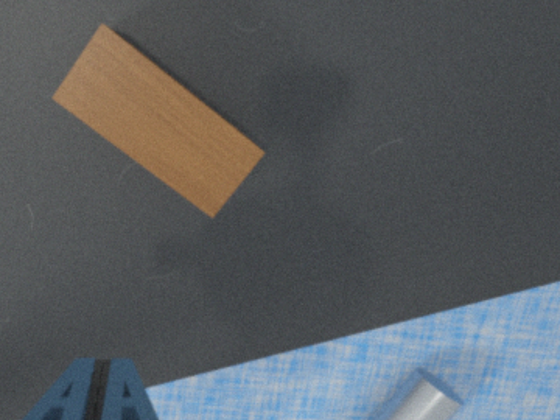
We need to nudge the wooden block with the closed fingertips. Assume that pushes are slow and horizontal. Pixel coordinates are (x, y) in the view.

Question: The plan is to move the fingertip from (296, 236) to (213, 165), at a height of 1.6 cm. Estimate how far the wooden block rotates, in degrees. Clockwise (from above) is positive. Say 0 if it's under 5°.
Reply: 0
